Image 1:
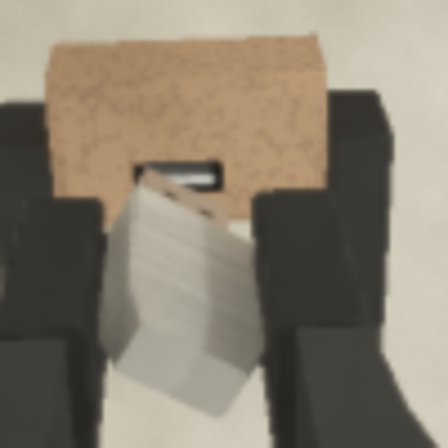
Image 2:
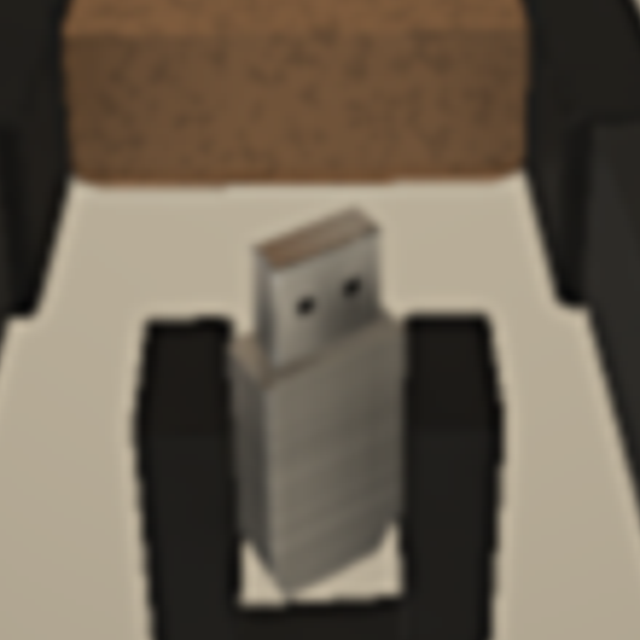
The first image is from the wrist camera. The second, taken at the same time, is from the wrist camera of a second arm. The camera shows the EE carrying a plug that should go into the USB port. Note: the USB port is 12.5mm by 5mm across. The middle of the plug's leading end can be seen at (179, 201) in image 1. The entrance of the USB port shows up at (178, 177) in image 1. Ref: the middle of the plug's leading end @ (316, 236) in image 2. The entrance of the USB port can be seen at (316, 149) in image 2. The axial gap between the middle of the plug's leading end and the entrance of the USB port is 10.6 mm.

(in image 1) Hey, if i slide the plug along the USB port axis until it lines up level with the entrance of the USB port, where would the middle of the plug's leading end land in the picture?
(178, 165)
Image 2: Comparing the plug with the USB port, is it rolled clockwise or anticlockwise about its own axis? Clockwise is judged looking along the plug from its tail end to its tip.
clockwise
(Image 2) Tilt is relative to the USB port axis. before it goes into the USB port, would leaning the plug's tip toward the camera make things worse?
yes
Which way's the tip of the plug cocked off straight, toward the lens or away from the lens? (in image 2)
Toward
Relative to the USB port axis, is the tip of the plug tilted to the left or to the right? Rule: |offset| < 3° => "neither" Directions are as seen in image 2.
neither
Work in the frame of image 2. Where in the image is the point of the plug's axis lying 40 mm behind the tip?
(320, 531)
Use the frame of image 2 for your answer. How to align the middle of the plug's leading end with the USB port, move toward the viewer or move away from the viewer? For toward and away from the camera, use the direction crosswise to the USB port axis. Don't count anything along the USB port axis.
toward
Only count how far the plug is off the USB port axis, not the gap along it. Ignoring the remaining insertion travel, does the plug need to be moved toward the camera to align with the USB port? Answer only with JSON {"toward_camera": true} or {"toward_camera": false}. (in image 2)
{"toward_camera": true}
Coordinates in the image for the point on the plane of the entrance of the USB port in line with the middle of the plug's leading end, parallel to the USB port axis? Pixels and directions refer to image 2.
(315, 138)
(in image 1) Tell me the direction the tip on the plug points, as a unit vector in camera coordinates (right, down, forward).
[-0.03, -0.38, 0.92]
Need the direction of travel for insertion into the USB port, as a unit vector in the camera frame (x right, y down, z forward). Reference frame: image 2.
[-0.01, -0.92, -0.40]
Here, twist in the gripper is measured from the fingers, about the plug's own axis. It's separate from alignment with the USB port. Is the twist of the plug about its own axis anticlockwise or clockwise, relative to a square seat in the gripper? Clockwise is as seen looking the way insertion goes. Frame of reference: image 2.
clockwise
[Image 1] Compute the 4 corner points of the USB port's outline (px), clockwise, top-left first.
(132, 162), (222, 159), (223, 191), (134, 195)
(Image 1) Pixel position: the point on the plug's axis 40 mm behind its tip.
(182, 353)
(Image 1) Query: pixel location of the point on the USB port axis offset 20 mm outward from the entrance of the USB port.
(179, 250)
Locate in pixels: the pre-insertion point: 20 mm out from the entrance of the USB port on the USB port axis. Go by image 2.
(319, 330)
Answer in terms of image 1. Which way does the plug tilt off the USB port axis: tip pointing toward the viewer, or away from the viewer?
away
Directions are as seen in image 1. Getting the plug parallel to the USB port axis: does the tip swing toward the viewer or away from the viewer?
toward
